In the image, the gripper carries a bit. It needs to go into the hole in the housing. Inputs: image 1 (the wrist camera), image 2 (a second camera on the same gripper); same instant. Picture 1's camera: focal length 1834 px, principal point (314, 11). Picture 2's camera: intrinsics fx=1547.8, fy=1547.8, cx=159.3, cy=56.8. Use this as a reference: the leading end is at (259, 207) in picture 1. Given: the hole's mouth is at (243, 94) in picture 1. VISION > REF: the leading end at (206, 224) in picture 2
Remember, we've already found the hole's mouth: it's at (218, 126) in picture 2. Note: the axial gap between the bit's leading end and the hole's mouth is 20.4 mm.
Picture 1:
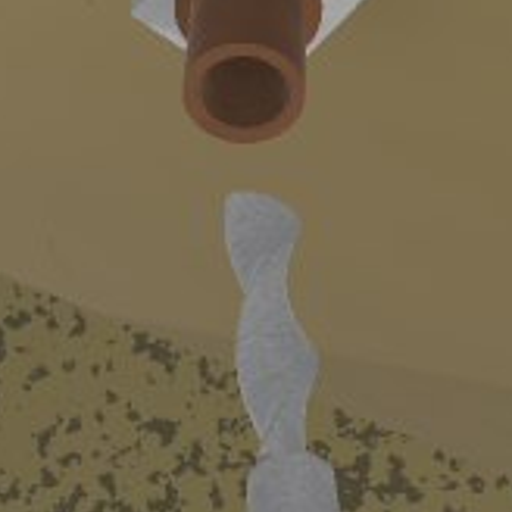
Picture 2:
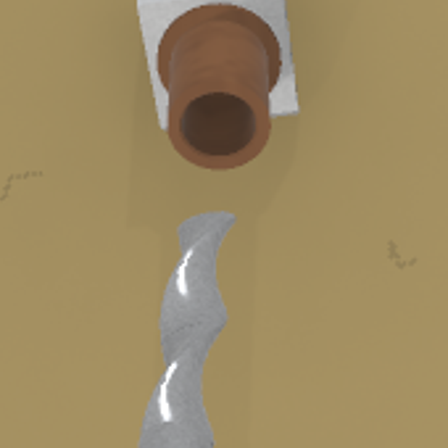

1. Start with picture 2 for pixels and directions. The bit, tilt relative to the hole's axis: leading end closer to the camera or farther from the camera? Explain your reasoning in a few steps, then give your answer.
Leading end at (206, 224)
30 mm back along its center line: (182, 398)
If it were straight, that would be at (204, 386)
The difference has a component of 13.2 px farther from the camera
At about 7.29 px/mm, that's 13.2 / 7.29 = 1.8 mm
Its tail end leans asin(1.8 / 30) = 3° that way, so its leading end points closer to the camera
Final answer: closer
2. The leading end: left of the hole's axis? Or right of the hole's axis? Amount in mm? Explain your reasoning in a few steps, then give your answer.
Leading end at (206, 224), hole at (218, 126)
Gap along the axis ≈ 20.4 mm
Pushed straight in, it lands at (207, 137)
Its miss has a component of 11.0 px left
Scale that way ≈ 7.45 px/mm
Offset = 11.0 / 7.45 = 1.5 mm
Final answer: 1.5 mm left
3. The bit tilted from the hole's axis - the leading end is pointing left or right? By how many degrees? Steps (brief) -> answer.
Leading end at (206, 224)
30 mm back along its center line: (182, 398)
If it were straight, that would be at (204, 386)
The difference has a component of 21.6 px left
At about 9.41 px/mm, that's 21.6 / 9.41 = 2.3 mm
Its tail end leans asin(2.3 / 30) = 4° that way, so its leading end points right
Final answer: 4 degrees right
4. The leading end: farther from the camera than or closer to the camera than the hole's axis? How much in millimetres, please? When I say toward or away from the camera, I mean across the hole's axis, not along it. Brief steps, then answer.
Picture 2: leading end at (206, 224), hole at (218, 126)
Picture 1: leading end at (259, 207), hole at (243, 94)
Let g be the gap along the axis, d the offset away from picture 2's camera, and s the offset to the right in picture 2
s ≈ -1.5 mm
In picture 2 it looks 12.1 mm out along the axis: 0.52 g + 0.86 d + 0.01 s = 12.1
In picture 1 it looks 11.6 mm out along the axis: 0.58 g - 0.58 d - 0.57 s = 11.6
Solving: g = 20.3 mm, d = 1.8 mm
Final answer: 1.8 mm farther
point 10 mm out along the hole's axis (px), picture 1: (240, 147)
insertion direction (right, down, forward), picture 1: [0.00, -0.54, 0.84]
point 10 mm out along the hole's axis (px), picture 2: (218, 166)
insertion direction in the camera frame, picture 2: [0.03, -0.48, 0.88]
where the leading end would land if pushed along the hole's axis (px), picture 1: (264, 93)
